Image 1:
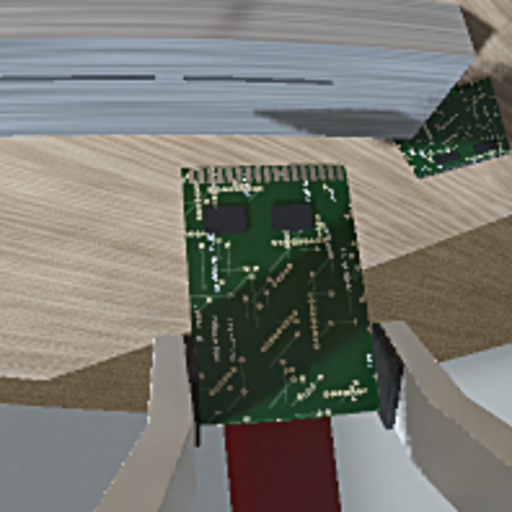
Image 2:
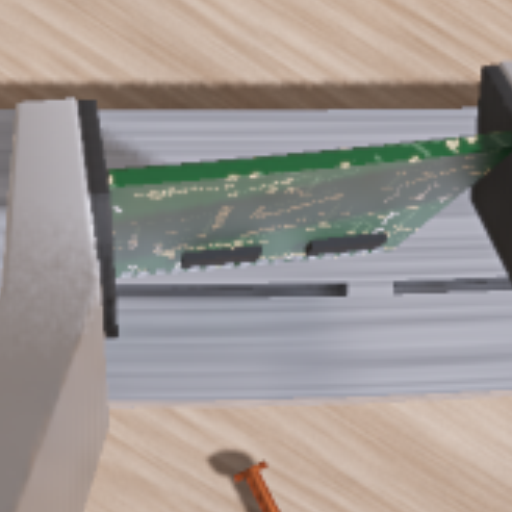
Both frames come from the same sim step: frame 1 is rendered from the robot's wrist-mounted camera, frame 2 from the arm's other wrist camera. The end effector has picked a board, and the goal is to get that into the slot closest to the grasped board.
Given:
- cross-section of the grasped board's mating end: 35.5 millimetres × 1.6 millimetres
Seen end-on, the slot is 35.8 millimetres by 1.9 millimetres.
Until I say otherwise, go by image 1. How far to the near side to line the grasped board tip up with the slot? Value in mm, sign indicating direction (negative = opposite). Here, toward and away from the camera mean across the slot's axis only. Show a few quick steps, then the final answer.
Leading end at (264,166), slot at (260,80)
Gap along the axis ≈ 22.1 mm
Pushed straight in, it lands at (252,81)
Its miss has a component of 0.4 px to the far side
Scale that way ≈ 2.42 px/mm
Offset = 0.4 / 2.42 = 0.2 mm
=> 0.2

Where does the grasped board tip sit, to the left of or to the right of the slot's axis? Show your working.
Leading end at (264,166), slot at (260,80)
Gap along the axis ≈ 22.1 mm
Pushed straight in, it lands at (252,81)
Its miss has a component of 8.3 px left
Scale that way ≈ 4.38 px/mm
Offset = 8.3 / 4.38 = 1.9 mm
=> Left

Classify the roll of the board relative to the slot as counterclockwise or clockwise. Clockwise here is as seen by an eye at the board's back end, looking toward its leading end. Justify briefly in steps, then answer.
Across its leading end, its midline runs from (181,169) to (344,165)
Matched to the slot, that would run from (181,165) to (342,168)
So it's rolled about 5° counterclockwise
=> Counterclockwise

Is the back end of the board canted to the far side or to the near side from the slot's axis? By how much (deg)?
0 degrees

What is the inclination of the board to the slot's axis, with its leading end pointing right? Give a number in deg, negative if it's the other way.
1
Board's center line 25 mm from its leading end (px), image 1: (276,277)
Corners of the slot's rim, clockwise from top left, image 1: (183,75), (335,80), (333,85), (182,80)
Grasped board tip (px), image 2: (244,259)
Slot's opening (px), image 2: (214,291)
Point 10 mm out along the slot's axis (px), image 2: (221,280)
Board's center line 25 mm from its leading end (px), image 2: (272,221)
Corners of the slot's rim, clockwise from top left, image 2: (79,284), (347,281), (348,295), (79,298)
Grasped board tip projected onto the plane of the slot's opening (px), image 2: (227,285)
